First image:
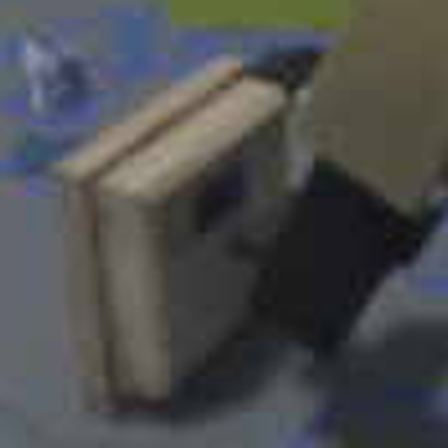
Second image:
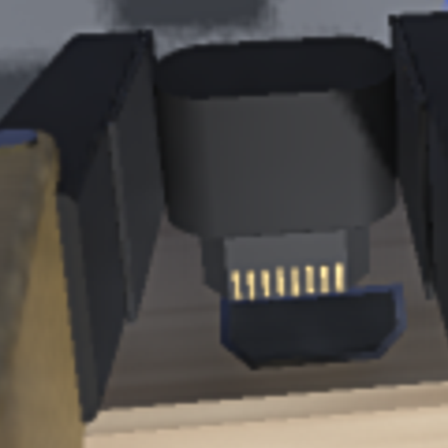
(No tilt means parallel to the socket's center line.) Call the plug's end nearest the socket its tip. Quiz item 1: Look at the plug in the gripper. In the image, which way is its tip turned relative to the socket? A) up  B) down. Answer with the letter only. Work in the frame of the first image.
A
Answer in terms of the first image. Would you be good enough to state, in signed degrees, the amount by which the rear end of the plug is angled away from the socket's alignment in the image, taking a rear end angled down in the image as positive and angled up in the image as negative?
+9.6°
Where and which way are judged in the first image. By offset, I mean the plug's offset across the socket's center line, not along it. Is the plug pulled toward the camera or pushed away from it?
pushed
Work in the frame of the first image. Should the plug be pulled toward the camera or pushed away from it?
pulled
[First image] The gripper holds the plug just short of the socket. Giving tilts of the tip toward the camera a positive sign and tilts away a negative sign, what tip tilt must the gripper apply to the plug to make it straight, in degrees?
-5.0°
